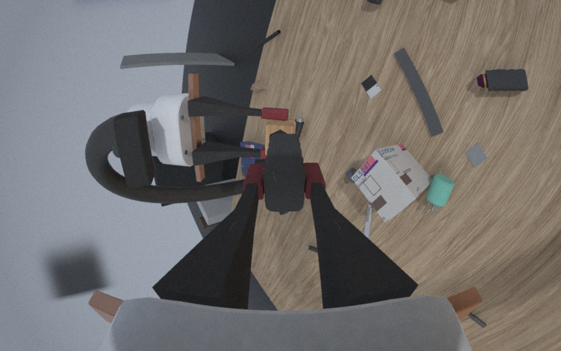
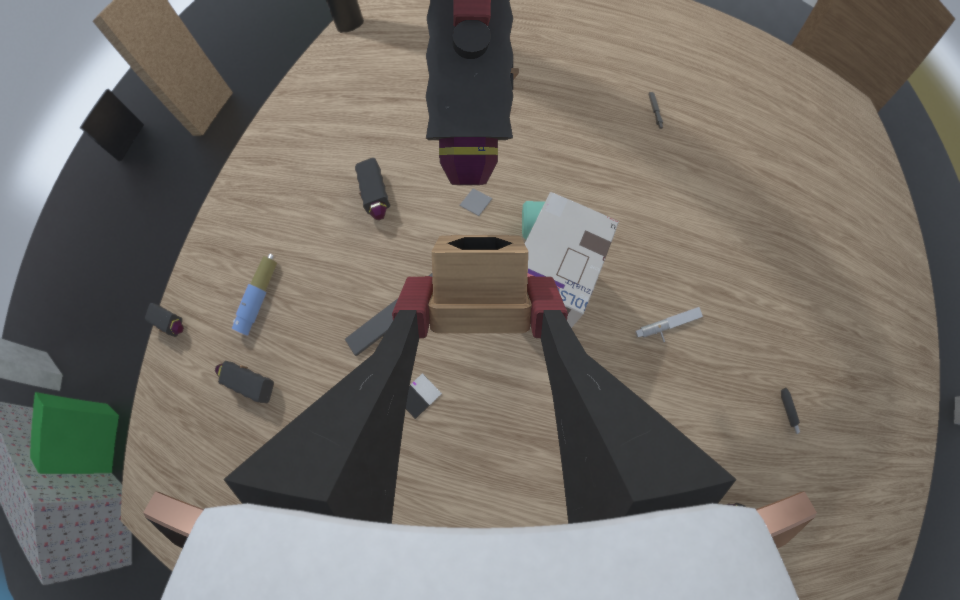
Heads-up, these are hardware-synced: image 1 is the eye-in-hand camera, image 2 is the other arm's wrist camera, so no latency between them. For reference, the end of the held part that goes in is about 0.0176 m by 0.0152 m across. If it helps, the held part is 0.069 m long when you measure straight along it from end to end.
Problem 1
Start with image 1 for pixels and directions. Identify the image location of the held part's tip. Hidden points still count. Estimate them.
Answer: [284, 144]
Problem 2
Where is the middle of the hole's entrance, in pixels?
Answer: [279, 140]
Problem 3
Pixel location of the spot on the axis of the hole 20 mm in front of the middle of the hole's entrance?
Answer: [279, 149]
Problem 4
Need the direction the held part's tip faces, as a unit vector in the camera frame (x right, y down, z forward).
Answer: [0.02, -0.46, 0.89]
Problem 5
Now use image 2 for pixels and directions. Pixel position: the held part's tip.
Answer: [468, 184]
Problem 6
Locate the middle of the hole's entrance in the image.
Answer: [480, 242]
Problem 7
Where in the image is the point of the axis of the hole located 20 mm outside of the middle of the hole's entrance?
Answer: [480, 176]
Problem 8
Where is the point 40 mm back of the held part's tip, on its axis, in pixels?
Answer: [468, 56]
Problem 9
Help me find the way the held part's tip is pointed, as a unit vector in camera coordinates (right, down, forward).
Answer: [0.00, 0.93, 0.38]
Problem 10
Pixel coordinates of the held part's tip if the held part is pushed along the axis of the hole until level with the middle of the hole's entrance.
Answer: [469, 240]
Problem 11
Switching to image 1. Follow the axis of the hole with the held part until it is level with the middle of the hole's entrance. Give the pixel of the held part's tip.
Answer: [284, 137]
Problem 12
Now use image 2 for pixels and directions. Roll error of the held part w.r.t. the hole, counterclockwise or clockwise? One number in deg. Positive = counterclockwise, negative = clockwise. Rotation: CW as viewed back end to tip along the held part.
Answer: 4
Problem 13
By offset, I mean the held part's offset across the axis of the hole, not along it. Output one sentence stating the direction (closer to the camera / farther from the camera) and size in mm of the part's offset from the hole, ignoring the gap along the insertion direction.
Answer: The part is 3.8 mm farther from the camera.
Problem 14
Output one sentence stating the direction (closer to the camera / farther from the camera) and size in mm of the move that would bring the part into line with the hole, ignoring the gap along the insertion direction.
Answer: Move it 3.8 mm closer to the camera.
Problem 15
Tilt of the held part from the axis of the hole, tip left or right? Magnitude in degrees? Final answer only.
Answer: 0°
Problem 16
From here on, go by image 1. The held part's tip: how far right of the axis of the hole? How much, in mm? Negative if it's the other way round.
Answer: 3.9
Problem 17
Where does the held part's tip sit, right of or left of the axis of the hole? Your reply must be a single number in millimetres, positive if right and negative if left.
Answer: 3.9
